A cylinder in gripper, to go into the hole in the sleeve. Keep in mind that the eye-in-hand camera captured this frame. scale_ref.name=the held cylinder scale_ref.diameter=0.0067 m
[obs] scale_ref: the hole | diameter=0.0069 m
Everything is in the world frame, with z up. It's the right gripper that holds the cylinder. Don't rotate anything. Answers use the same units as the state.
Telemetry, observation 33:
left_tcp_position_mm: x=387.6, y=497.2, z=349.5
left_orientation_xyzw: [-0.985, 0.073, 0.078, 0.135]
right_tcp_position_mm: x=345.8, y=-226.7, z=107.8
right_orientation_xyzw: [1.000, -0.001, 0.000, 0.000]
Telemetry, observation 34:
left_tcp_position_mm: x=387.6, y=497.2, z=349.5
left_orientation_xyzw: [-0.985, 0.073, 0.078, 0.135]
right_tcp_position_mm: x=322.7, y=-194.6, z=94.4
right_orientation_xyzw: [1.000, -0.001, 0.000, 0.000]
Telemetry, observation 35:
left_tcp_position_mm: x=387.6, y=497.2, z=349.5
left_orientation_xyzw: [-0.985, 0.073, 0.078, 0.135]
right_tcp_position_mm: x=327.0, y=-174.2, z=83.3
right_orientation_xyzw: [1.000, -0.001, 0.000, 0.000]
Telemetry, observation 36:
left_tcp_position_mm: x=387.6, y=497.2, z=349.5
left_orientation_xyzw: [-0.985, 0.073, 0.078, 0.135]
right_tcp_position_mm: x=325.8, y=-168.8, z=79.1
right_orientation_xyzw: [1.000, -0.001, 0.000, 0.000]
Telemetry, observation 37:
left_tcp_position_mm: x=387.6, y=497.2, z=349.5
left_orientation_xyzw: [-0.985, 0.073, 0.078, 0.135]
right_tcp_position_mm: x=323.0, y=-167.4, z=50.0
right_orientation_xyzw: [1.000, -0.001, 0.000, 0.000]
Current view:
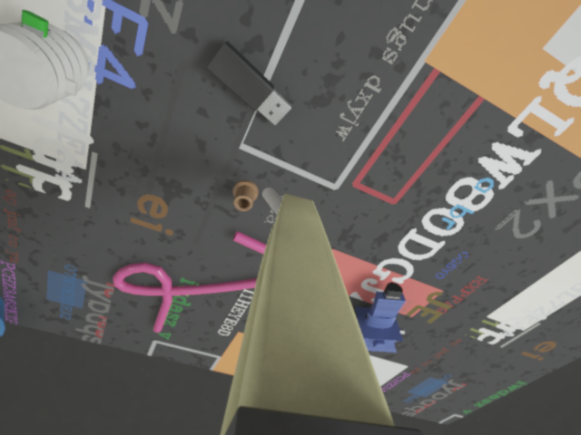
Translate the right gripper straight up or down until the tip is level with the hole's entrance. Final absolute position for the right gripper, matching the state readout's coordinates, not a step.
x=323.0, y=-167.4, z=45.0
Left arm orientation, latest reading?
[-0.985, 0.073, 0.078, 0.135]
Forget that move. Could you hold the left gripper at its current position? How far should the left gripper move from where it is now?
x=0.0, y=0.0, z=0.0
